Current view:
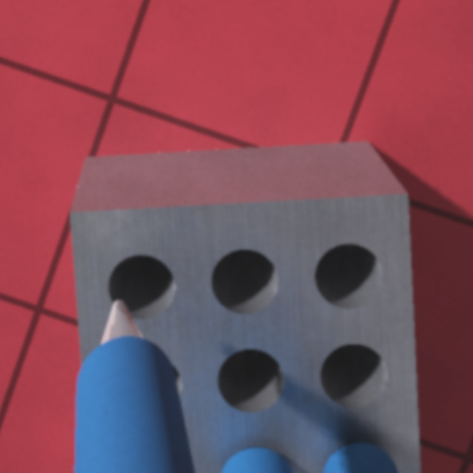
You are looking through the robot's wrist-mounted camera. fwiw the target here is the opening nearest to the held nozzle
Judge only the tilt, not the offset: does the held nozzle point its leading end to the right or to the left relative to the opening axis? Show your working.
Leading end at [119, 306]
30 mm back along its center line: [130, 428]
If it were straight, that would be at [103, 452]
The difference has a component of 24.6 px to the right
At about 8.07 px/mm, that's 24.6 / 8.07 = 3.0 mm
Its tail end leans asin(3.0 / 30) = 6° that way, so its leading end points to the left
=> left
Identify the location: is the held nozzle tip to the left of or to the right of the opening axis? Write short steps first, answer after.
Leading end at [119, 306], opening at [141, 287]
Gap along the axis ≈ 10.1 mm
Pushed straight in, it lands at [122, 272]
Its miss has a component of 20.1 px to the left
Scale that way ≈ 5.55 px/mm
Offset = 20.1 / 5.55 = 3.6 mm
=> left
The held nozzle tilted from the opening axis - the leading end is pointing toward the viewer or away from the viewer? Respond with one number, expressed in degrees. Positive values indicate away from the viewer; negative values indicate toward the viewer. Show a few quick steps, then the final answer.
Leading end at [119, 306]
30 mm back along its center line: [130, 428]
If it were straight, that would be at [103, 452]
The difference has a component of 24.4 px toward the viewer
At about 7.69 px/mm, that's 24.4 / 7.69 = 3.2 mm
Its tail end leans asin(3.2 / 30) = 6° that way, so its leading end points away from the viewer
=> 6
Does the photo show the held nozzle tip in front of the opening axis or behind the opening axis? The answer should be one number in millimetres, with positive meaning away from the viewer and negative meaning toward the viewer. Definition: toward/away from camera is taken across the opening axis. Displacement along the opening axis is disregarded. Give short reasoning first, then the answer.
Leading end at [119, 306], opening at [141, 287]
Gap along the axis ≈ 10.1 mm
Pushed straight in, it lands at [122, 272]
Its miss has a component of 13.4 px toward the viewer
Scale that way ≈ 5.36 px/mm
Offset = 13.4 / 5.36 = 2.5 mm
=> -2.5
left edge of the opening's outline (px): [108, 284]
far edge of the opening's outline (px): [139, 319]
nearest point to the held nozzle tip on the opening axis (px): [139, 322]
